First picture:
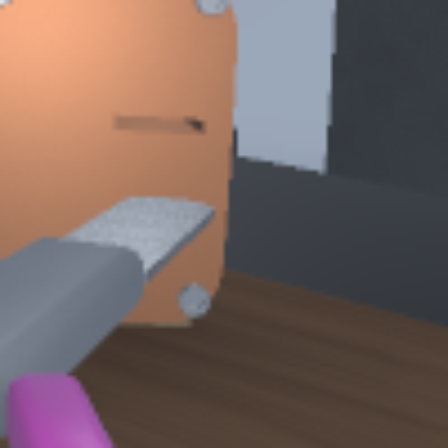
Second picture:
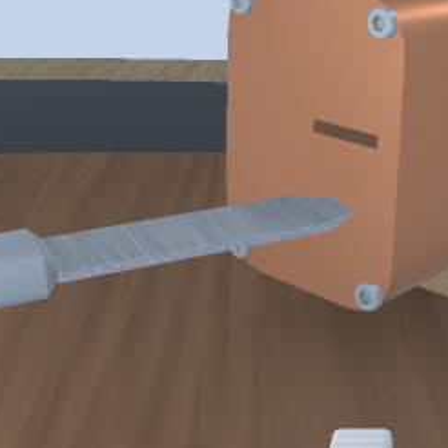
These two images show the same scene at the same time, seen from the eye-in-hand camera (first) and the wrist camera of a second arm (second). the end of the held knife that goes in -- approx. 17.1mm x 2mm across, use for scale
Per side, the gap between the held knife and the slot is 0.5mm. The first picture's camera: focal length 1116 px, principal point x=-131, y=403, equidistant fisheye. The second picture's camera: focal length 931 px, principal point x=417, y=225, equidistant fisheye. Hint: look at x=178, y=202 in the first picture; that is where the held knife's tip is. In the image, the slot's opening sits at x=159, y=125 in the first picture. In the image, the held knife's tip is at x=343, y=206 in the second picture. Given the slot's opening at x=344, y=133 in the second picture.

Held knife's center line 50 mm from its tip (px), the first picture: x=113, y=251
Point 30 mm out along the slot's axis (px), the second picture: x=241, y=162
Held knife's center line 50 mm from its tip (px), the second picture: x=116, y=247
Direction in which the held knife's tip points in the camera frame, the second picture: [0.82, -0.16, 0.54]
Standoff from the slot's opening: 4.3 mm
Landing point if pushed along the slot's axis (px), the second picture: x=356, y=201
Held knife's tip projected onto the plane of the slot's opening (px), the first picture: x=175, y=198

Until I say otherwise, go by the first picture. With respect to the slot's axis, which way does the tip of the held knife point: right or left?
Right

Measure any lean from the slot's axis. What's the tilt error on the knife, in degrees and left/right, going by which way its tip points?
19° right

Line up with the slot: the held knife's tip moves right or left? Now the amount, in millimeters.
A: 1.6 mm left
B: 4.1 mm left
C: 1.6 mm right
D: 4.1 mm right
B

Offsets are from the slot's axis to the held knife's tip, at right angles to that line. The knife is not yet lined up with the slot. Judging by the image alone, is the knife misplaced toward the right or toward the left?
Toward the right

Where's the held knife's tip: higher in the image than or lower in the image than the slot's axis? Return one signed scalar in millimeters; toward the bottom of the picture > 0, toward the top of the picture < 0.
14.5

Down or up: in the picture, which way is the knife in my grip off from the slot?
down

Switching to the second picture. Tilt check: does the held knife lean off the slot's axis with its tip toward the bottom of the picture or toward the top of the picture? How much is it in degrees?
Down, 8°

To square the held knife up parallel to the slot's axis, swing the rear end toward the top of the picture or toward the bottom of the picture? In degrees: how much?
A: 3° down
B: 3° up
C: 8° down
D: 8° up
C
